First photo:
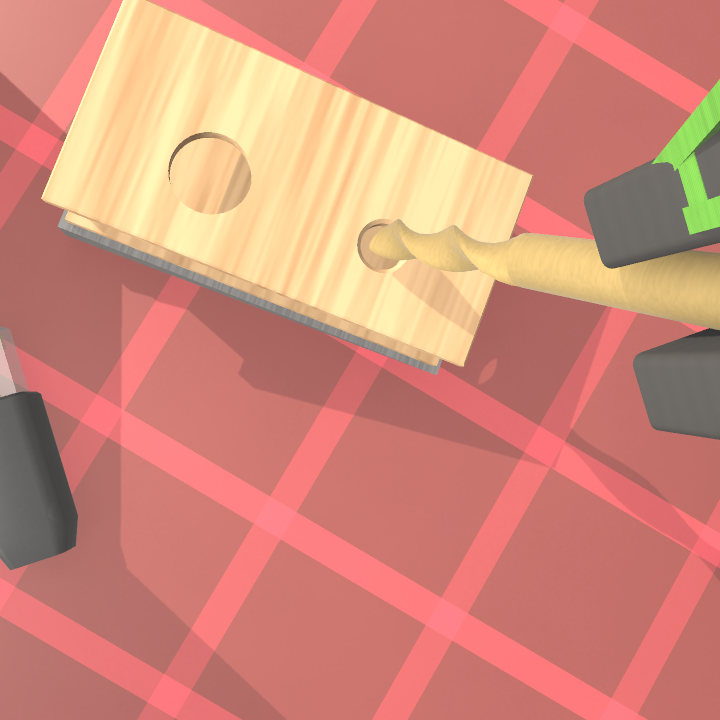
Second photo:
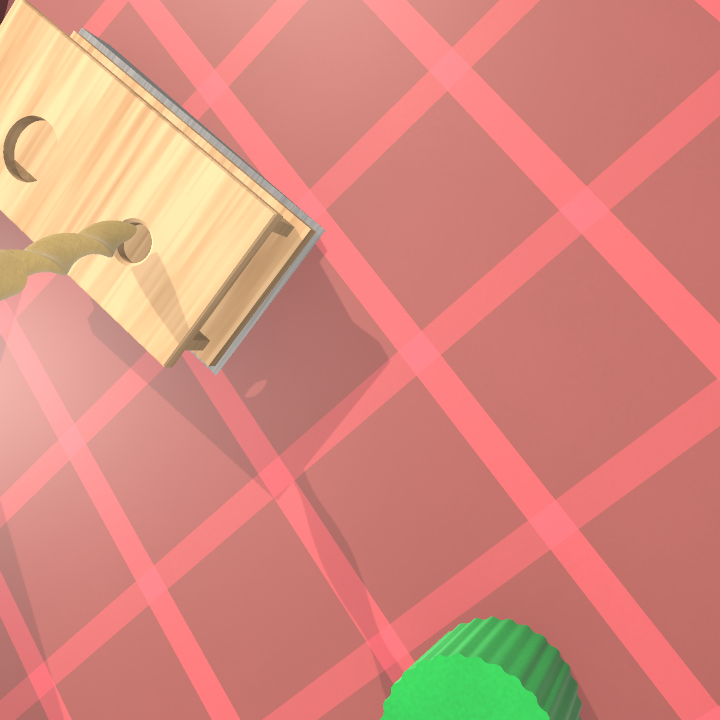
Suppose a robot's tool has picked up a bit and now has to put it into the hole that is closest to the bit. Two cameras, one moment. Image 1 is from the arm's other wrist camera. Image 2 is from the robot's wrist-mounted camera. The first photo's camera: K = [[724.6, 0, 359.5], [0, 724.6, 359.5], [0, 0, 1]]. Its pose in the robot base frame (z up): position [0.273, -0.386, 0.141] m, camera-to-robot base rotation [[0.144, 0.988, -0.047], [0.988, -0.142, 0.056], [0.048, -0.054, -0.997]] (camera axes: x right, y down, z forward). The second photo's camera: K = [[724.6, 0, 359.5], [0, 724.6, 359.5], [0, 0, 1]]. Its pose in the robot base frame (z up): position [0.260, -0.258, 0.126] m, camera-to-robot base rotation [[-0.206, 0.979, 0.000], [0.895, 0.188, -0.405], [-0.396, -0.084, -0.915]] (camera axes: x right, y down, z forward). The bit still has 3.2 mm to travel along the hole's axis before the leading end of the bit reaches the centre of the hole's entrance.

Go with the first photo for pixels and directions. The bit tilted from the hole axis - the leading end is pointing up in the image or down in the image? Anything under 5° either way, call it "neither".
Up

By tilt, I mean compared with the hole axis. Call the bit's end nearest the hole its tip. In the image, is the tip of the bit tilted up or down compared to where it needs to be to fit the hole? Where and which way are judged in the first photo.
up
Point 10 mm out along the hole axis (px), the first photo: (396, 237)
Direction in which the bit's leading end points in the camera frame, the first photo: [-0.42, -0.22, 0.88]
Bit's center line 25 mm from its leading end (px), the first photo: (456, 249)
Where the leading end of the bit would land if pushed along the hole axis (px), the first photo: (380, 240)
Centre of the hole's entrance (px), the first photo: (384, 245)
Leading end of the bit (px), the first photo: (384, 237)
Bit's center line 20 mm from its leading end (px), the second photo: (76, 249)
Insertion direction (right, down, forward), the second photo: [0.30, -0.01, 0.96]
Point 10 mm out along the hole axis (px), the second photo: (102, 234)

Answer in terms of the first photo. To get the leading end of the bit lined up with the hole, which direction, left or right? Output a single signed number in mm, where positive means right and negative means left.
0.6

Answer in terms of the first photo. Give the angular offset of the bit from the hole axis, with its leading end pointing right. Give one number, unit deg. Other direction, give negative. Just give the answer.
-15.0

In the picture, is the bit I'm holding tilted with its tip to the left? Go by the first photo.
Yes
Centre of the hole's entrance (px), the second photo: (131, 242)

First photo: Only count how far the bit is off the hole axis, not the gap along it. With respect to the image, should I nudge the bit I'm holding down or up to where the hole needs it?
down

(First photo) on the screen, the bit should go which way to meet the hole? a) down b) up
a
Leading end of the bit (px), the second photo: (122, 234)
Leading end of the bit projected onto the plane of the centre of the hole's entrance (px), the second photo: (131, 236)

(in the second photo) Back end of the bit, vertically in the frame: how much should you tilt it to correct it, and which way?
14.0°, up

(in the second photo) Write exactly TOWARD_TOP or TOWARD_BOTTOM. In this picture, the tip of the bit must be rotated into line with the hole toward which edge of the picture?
TOWARD_BOTTOM
